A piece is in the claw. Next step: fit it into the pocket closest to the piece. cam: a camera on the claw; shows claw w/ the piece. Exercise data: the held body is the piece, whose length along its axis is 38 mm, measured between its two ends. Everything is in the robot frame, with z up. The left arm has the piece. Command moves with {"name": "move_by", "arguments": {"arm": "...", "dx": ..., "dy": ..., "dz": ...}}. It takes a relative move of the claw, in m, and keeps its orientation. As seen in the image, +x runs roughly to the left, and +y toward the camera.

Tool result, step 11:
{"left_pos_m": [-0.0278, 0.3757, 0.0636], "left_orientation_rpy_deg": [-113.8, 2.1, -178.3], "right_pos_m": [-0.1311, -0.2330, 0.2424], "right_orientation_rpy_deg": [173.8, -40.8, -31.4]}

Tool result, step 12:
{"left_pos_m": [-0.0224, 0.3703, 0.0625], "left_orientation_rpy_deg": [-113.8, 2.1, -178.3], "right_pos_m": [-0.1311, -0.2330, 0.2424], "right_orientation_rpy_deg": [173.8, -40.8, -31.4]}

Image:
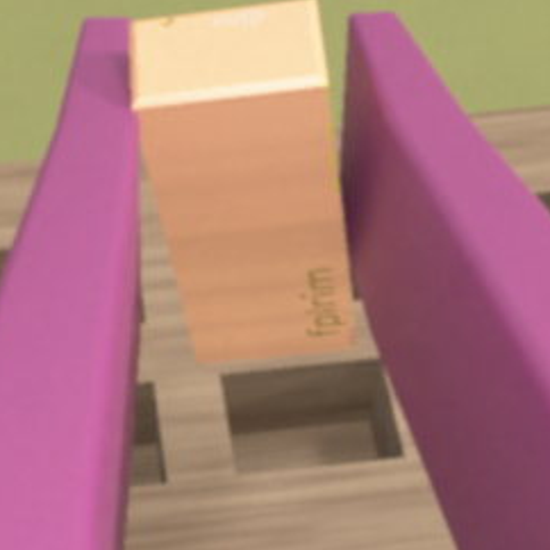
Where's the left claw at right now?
[-0.0224, 0.3703, 0.0625]
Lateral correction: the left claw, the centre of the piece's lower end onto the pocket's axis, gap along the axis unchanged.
{"name": "move_by", "arguments": {"arm": "left", "dx": -0.0044, "dy": -0.0006, "dz": 0.0000}}
